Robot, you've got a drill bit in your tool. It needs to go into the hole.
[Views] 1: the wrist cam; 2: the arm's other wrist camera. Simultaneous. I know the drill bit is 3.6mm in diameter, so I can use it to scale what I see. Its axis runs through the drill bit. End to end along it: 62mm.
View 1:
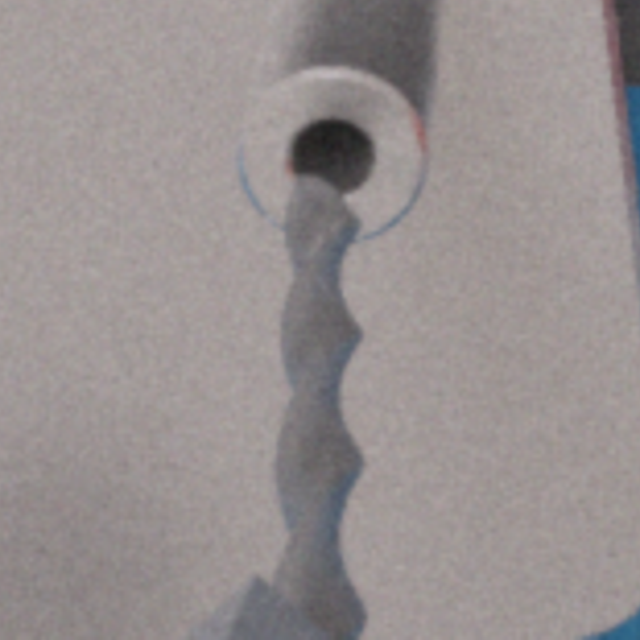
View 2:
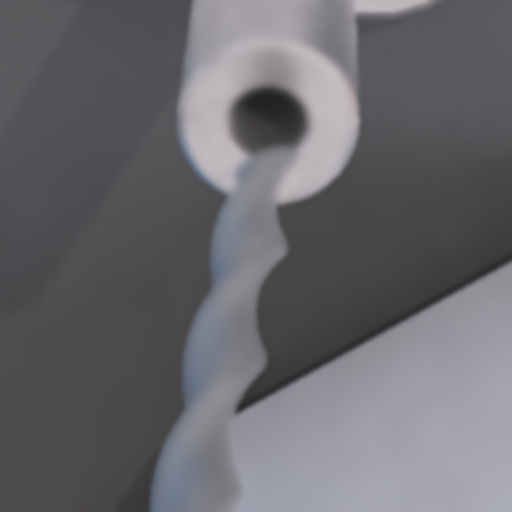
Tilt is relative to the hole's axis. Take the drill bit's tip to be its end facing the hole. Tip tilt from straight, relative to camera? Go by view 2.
3.4° toward the camera.
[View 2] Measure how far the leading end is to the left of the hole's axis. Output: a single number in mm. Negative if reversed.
-0.1
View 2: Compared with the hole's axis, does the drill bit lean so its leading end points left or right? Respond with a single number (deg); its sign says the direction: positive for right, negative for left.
4.7
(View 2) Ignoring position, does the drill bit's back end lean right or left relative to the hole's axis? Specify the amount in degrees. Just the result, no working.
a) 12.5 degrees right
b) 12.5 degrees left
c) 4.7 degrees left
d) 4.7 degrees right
c
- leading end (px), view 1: (324, 200)
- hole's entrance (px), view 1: (332, 160)
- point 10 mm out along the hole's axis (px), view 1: (314, 256)
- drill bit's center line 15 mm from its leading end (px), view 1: (321, 383)
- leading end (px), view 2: (266, 165)
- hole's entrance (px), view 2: (267, 125)
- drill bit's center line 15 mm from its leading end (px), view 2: (230, 336)
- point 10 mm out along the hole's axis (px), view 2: (262, 217)
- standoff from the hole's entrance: 4.5 mm
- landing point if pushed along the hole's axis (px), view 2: (268, 125)
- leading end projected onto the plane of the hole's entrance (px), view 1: (331, 159)
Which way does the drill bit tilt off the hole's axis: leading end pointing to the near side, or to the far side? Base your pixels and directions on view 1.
near side
